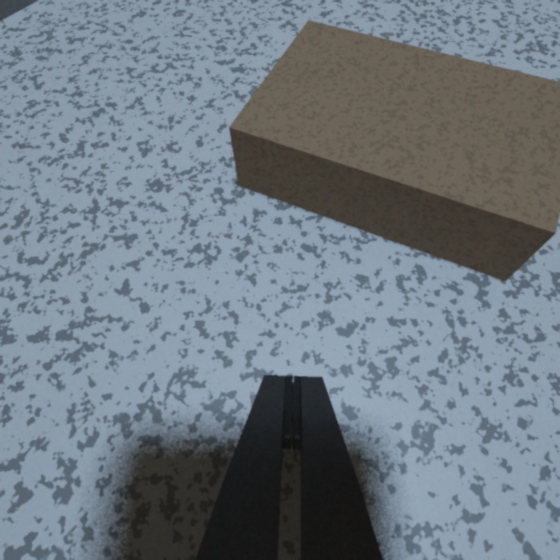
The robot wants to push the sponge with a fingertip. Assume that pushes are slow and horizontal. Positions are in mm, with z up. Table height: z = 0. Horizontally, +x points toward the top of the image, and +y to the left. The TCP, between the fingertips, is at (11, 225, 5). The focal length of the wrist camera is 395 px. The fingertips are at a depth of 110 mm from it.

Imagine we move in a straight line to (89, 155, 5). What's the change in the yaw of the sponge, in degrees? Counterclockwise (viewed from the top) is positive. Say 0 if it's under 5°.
36
